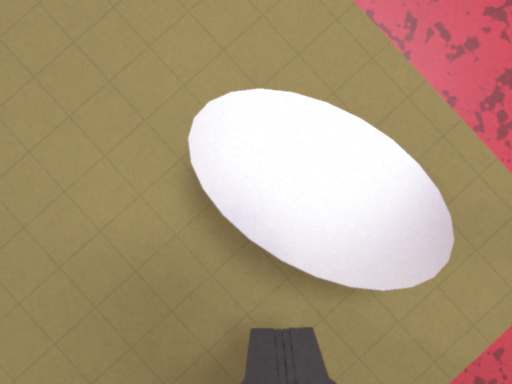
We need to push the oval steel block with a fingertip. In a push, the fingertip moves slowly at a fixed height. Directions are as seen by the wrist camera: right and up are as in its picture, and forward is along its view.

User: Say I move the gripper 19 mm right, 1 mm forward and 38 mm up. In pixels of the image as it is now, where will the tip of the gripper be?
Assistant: [332, 239]

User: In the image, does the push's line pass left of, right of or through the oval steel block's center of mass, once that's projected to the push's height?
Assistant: Right of it

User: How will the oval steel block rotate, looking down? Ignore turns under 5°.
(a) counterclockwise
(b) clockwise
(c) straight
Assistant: a
